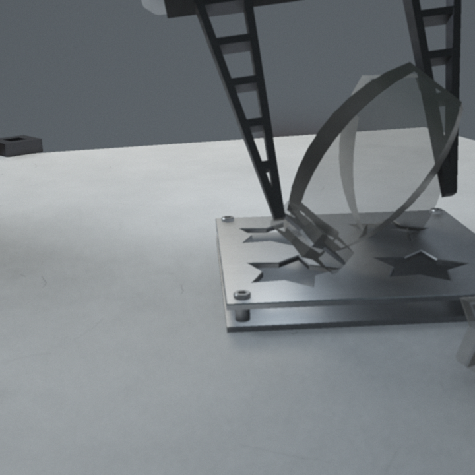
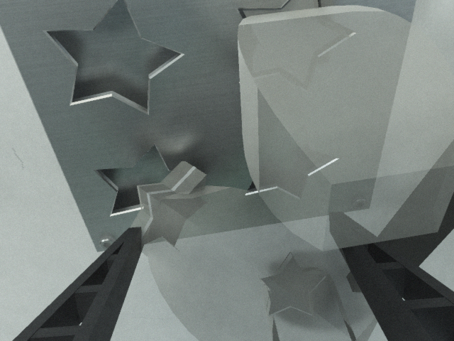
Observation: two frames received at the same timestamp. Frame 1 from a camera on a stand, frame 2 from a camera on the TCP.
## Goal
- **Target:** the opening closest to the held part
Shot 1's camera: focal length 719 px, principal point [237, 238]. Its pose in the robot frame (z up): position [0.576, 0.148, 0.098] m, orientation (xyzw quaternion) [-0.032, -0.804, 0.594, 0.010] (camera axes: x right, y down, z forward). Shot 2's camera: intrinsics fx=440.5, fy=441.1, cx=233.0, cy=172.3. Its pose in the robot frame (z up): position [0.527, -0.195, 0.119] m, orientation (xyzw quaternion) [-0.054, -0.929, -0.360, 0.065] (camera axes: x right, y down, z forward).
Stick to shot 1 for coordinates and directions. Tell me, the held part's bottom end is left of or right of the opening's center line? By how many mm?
Right, 4 mm
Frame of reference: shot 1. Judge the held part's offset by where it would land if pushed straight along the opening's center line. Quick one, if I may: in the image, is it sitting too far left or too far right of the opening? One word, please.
right
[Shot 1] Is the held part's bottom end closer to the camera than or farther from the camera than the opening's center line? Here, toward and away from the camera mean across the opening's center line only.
Farther
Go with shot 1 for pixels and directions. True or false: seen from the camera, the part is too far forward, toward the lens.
False
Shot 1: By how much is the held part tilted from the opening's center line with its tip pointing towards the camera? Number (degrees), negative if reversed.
4
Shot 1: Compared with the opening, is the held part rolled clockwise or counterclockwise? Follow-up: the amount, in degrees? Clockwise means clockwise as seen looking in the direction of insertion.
Clockwise, 28°
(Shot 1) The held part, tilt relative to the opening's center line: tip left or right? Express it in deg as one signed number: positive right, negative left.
-39
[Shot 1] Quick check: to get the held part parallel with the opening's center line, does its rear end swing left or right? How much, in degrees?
Left, 39°
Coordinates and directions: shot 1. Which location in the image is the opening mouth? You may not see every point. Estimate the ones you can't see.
[290, 270]
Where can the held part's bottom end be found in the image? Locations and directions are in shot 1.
[301, 246]
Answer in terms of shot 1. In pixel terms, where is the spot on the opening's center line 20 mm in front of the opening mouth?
[290, 216]
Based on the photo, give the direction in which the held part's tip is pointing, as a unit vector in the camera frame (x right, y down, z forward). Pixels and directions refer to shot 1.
[-0.61, 0.75, 0.23]
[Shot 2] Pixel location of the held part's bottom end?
[160, 202]
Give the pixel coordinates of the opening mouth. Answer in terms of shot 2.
[147, 187]
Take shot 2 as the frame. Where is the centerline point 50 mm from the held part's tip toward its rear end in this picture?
[286, 294]
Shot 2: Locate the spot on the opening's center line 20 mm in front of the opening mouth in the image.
[148, 233]
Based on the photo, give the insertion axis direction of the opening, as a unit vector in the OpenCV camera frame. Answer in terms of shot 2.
[-0.16, -0.66, 0.73]
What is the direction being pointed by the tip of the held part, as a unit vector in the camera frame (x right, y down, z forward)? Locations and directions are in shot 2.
[-0.75, -0.45, 0.49]
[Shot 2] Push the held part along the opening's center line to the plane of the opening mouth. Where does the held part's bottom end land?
[159, 184]
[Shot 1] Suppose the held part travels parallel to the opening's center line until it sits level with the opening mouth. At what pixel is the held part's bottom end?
[301, 269]
